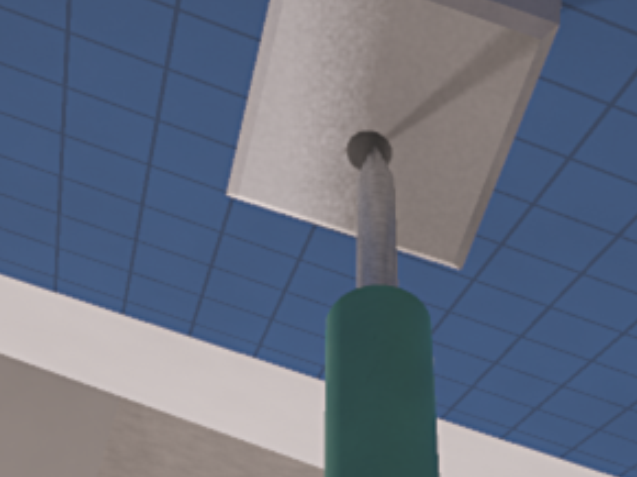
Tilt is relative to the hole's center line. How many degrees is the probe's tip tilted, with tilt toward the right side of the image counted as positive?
-8°
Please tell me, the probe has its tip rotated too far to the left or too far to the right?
Too far to the left.
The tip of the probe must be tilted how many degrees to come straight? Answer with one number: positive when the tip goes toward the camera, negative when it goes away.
-2°
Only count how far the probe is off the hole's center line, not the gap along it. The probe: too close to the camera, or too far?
Too close
